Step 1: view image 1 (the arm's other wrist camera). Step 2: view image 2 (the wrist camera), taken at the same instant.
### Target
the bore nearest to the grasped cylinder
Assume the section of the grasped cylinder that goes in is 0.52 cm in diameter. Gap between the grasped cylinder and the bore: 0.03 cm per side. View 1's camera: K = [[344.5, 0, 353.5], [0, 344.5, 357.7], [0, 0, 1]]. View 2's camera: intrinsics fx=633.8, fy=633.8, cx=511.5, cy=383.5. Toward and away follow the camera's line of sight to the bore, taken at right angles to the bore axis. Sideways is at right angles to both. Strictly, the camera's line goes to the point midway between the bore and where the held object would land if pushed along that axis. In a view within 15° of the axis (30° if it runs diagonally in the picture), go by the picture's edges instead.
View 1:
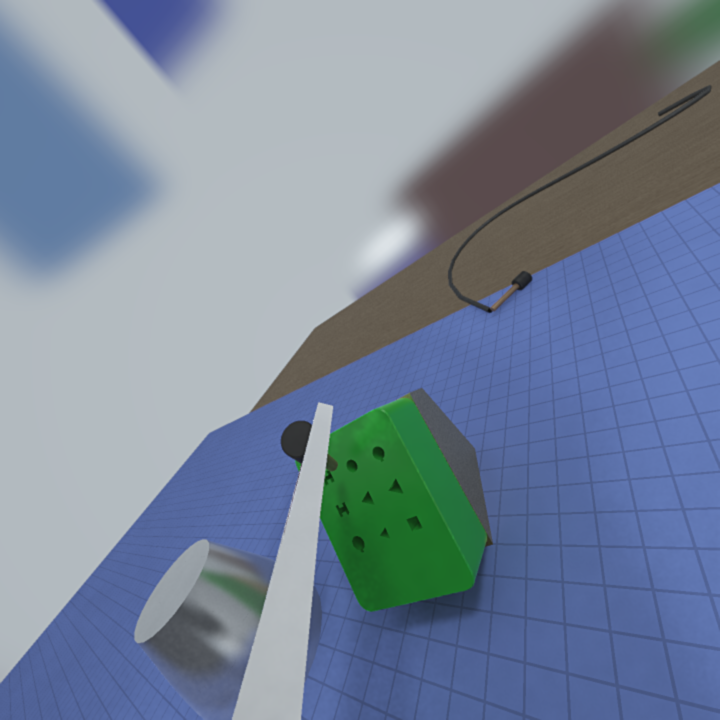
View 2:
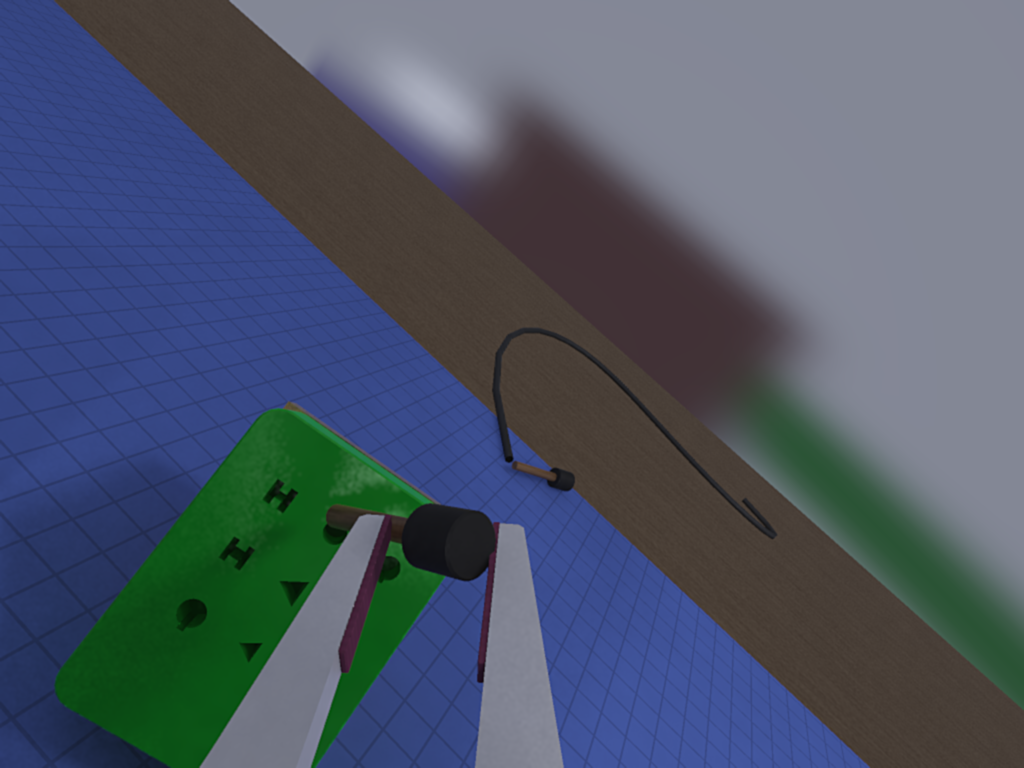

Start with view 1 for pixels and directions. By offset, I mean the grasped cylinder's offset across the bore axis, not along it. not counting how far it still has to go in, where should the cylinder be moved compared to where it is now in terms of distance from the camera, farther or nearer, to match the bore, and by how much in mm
nearer, 2.2 mm

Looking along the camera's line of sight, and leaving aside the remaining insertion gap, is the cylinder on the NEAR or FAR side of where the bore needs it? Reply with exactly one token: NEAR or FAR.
FAR

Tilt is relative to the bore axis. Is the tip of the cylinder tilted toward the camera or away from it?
away

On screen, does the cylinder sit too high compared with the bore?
Yes

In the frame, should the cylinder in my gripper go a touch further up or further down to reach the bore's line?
down

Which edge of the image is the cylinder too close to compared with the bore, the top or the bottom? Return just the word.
top

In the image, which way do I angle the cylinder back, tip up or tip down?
Tip up
